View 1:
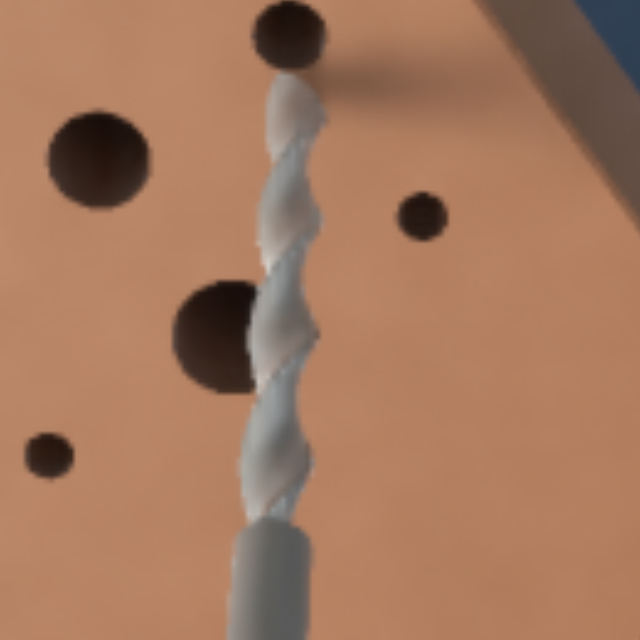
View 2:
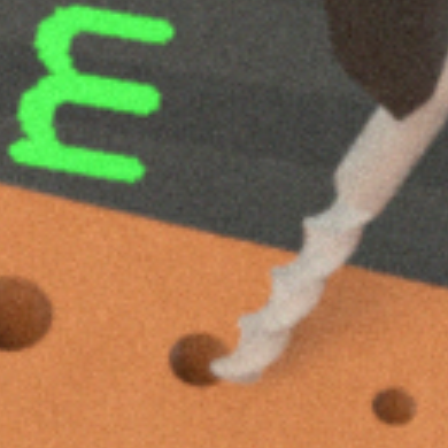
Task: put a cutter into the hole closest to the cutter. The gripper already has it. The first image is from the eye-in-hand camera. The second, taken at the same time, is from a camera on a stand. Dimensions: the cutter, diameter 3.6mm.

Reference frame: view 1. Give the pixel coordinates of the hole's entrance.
[289, 35]

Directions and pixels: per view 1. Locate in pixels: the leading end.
[298, 93]

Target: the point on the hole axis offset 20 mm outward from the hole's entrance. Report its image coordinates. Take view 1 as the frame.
[269, 170]

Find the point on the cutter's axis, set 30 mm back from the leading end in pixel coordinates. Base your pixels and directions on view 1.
[277, 468]

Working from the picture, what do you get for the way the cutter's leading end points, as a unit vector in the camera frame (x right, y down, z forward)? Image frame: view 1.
[-0.01, -0.47, 0.88]

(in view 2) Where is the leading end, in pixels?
[235, 371]

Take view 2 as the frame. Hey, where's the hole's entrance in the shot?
[200, 359]

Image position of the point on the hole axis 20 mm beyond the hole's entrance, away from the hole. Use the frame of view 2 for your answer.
[210, 200]

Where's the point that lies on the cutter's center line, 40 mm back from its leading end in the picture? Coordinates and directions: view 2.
[384, 153]

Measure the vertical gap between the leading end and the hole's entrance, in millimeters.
1.6 mm

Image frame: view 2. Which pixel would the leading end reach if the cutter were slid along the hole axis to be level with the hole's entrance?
[234, 383]

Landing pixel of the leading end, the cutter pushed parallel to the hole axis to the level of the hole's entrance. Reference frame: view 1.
[299, 83]

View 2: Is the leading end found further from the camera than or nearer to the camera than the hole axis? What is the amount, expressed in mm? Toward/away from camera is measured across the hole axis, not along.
Nearer, 1.6 mm

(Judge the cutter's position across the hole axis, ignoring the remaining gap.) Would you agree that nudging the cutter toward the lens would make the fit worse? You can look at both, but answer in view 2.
Yes

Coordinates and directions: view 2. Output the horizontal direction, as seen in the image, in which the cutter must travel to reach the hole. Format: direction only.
left

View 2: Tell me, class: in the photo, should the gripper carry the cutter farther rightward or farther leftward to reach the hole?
It should carry it farther leftward.

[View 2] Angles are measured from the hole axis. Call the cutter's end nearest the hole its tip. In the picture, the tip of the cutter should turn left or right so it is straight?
right

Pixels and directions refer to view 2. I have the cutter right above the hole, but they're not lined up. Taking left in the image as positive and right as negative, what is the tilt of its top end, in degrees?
-11.4°

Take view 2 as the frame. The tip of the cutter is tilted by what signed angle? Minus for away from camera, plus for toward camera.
-10.4°

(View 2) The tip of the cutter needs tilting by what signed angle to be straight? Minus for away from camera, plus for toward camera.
+10.4°

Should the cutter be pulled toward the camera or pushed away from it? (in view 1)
pulled

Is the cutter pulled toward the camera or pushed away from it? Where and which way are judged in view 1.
pushed
